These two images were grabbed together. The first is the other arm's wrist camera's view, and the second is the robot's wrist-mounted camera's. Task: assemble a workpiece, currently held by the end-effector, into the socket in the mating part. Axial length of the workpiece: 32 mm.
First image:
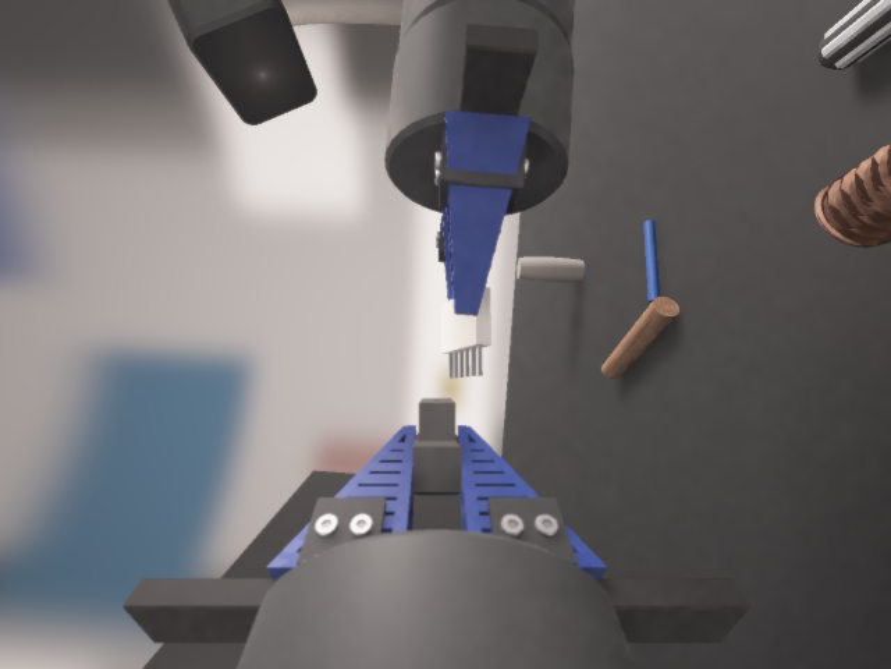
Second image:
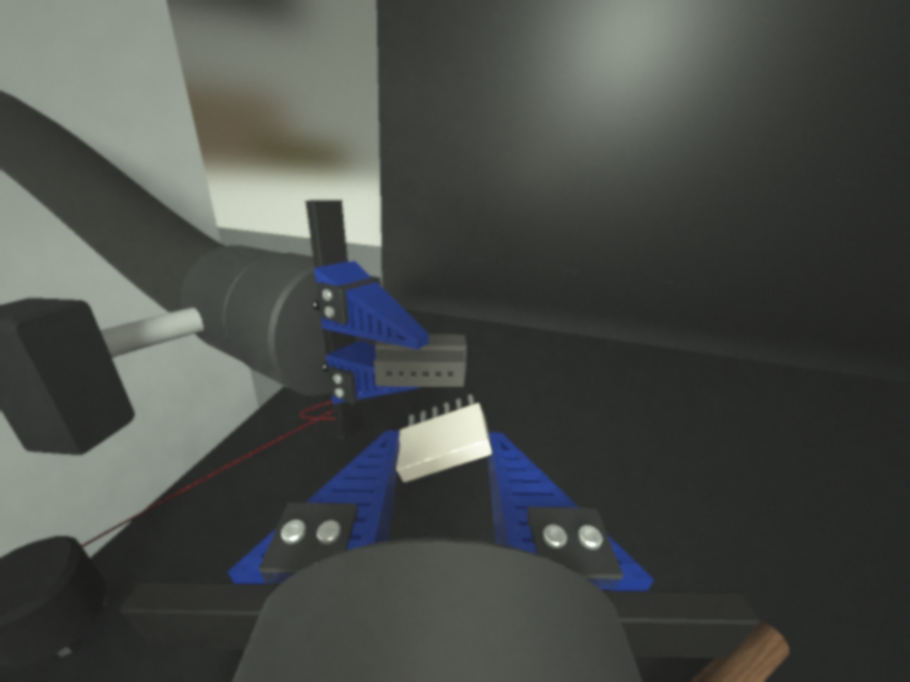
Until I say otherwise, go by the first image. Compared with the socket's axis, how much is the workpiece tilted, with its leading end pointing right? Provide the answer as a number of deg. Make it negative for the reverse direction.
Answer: -0.5
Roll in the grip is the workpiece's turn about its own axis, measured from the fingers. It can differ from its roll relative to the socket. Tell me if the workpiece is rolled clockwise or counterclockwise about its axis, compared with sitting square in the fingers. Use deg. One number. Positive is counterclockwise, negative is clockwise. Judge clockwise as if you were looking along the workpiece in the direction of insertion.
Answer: 21.9
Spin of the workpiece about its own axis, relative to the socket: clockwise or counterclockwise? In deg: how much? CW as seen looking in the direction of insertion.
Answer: 21.9 degrees counterclockwise
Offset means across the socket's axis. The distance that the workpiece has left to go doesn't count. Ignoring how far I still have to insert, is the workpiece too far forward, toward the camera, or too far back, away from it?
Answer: It's too far back.
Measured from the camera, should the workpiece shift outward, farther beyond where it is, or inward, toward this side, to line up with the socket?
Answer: Inward
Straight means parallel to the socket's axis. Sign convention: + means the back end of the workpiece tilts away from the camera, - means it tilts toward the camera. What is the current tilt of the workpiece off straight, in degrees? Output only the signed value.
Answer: +1.7
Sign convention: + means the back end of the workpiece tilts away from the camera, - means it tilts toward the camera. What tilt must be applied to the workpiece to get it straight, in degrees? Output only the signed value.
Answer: -1.7
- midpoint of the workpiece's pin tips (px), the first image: [463, 377]
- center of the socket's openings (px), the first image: [436, 400]
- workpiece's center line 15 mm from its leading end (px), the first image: [463, 338]
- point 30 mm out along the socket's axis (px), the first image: [436, 317]
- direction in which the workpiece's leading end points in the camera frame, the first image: [-0.01, 0.99, -0.13]
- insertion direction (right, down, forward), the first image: [0.00, 1.00, -0.10]
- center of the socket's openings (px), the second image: [419, 374]
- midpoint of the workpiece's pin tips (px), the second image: [441, 406]
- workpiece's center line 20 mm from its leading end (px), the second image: [442, 438]
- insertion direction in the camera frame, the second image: [-0.02, -0.43, 0.90]
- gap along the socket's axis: 8.3 mm
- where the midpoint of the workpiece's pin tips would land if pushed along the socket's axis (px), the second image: [441, 395]
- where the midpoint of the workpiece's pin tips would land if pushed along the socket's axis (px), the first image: [464, 398]
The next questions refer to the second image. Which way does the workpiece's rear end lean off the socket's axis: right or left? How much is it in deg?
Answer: 1.7 degrees right
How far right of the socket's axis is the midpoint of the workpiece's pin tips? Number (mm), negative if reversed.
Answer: 9.4
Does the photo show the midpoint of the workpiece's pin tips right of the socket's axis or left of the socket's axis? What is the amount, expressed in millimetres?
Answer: 9.4 mm right
